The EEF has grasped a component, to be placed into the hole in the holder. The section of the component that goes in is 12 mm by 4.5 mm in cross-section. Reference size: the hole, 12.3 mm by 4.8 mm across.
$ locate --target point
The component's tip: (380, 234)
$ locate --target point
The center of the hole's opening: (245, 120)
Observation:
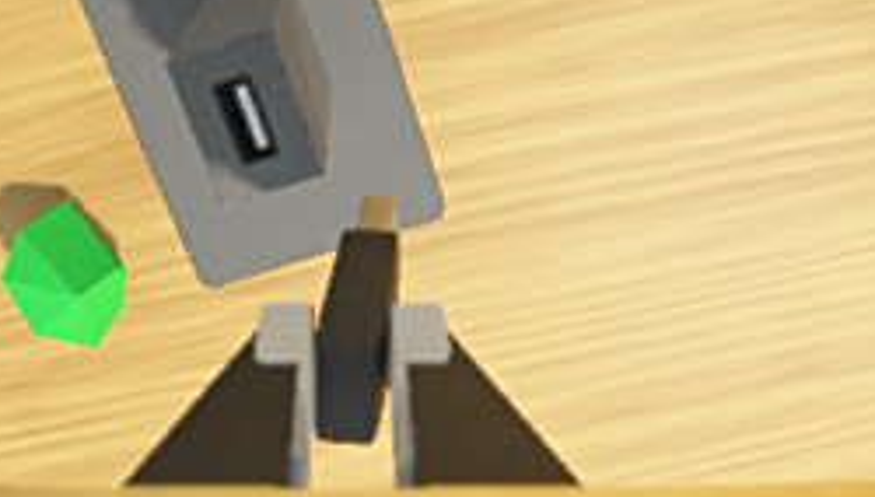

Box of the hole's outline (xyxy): [215, 77, 275, 163]
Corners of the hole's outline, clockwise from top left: (215, 87), (246, 77), (275, 153), (245, 163)
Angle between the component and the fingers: 8°
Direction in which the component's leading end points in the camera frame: [0.12, -0.55, 0.82]
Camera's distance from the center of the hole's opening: 16.2 cm
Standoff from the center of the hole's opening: 12.0 mm
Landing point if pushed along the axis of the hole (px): (378, 202)

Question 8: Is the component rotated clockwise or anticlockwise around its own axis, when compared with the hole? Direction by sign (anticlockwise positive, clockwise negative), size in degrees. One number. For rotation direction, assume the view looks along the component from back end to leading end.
-18

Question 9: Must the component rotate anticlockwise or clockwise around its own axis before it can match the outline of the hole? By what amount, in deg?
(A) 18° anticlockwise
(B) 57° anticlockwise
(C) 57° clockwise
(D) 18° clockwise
A

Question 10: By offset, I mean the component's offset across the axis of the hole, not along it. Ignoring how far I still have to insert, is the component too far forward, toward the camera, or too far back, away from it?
It's too far back.

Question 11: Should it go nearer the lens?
Yes

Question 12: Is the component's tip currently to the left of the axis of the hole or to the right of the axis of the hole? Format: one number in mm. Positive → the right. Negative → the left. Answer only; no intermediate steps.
20.5

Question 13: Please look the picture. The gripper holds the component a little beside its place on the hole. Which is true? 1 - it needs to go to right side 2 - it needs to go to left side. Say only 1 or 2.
2

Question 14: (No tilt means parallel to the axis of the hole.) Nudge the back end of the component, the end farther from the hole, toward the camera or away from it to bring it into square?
Toward the camera

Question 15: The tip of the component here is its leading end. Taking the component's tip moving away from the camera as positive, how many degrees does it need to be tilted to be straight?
4°

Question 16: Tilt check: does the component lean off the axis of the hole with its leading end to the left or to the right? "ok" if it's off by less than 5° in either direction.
Right

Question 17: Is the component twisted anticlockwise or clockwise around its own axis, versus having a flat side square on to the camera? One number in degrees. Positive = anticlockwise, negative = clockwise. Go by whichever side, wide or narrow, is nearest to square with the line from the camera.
10

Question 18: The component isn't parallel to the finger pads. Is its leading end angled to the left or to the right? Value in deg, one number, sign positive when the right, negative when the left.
7
